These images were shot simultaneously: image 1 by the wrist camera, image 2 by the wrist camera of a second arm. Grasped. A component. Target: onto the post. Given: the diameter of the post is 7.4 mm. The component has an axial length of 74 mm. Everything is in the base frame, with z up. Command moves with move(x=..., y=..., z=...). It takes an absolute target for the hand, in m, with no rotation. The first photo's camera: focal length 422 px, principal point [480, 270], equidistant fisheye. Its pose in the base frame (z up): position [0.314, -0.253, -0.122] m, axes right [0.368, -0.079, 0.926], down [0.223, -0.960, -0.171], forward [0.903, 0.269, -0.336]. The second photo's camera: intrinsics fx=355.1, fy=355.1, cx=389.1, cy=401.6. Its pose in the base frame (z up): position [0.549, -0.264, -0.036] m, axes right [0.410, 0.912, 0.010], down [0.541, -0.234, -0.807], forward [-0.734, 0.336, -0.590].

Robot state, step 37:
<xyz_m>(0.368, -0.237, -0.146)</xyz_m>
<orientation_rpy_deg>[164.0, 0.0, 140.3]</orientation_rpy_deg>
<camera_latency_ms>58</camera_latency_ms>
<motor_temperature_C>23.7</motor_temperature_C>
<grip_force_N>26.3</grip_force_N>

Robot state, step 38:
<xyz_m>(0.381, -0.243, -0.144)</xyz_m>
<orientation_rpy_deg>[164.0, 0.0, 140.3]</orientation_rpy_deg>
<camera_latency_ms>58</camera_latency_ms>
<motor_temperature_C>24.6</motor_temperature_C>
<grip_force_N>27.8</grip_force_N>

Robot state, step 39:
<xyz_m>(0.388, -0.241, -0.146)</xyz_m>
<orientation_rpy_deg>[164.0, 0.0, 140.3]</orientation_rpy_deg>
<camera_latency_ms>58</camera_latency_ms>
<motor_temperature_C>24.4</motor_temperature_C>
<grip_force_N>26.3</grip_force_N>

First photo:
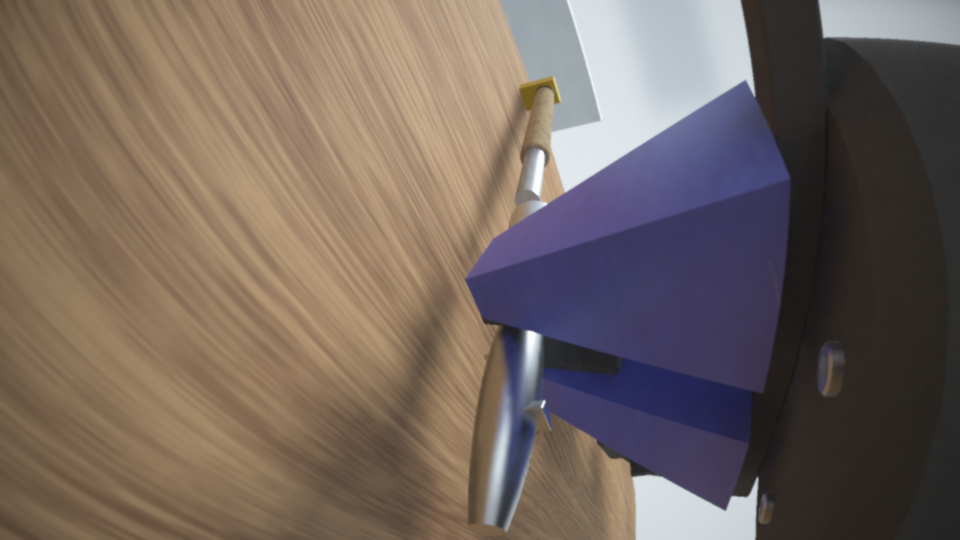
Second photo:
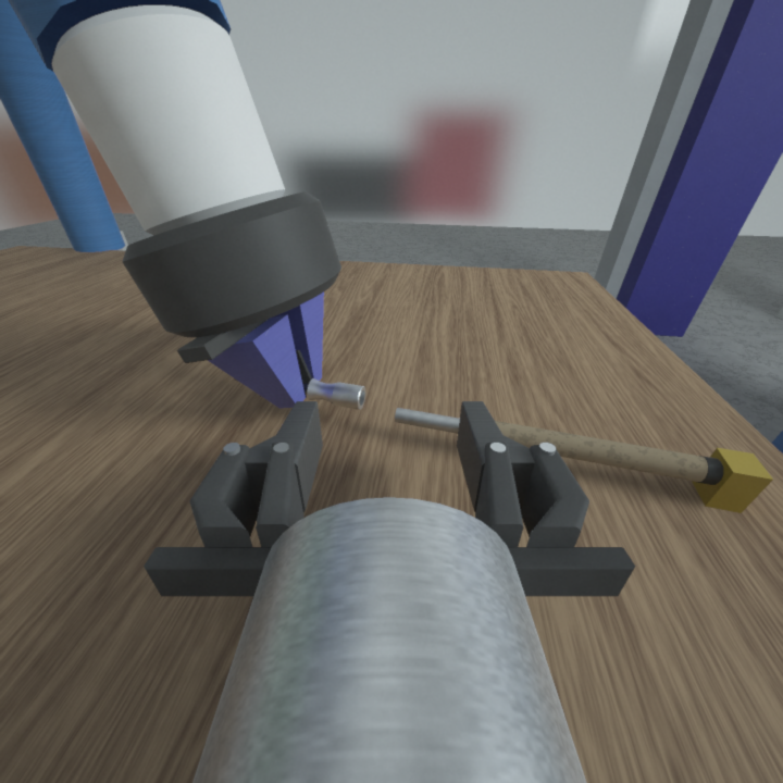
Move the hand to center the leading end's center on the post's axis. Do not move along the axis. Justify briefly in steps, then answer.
Now at (0.388, -0.241, -0.146)
Move by (0.002, -0.002, -0.004)
x: 0.388 + 0.002 = 0.390
y: -0.241 - 0.002 = -0.243
z: -0.146 - 0.004 = -0.150
Final answer: move(x=0.390, y=-0.243, z=-0.150)

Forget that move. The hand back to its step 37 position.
move(x=0.368, y=-0.237, z=-0.146)

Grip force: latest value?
26.3 N
